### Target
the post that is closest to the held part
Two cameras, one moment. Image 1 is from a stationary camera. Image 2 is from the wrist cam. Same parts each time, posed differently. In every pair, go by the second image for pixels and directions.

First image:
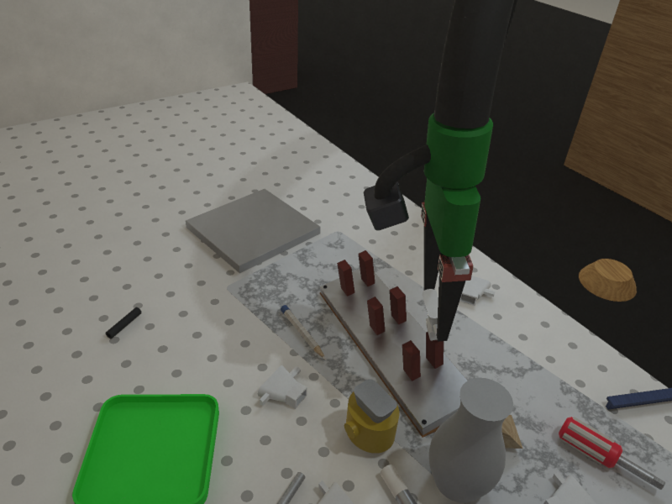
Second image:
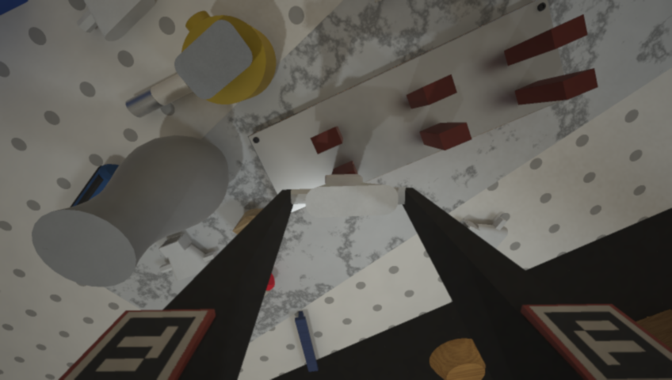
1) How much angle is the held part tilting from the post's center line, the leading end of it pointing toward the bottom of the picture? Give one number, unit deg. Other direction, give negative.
4
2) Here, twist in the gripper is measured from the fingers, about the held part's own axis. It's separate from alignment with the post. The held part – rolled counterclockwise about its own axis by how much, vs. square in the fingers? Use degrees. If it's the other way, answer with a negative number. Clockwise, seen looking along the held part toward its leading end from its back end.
0
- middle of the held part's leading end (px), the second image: (342, 186)
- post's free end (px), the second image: (345, 182)

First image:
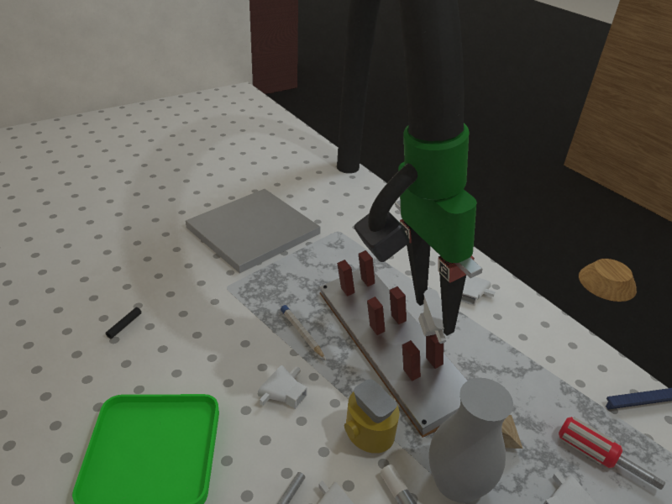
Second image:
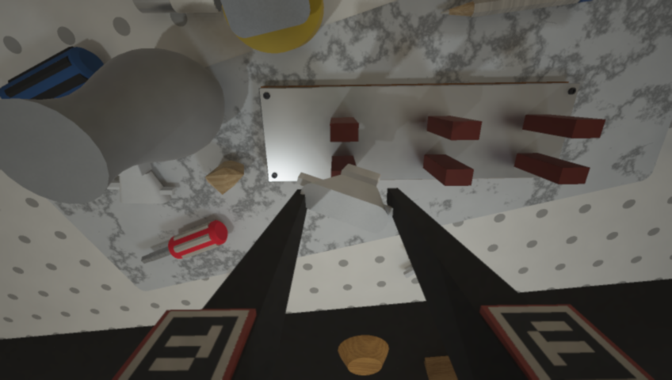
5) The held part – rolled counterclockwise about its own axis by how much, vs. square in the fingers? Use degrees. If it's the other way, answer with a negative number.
-14
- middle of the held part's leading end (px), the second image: (361, 179)
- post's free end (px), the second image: (344, 179)
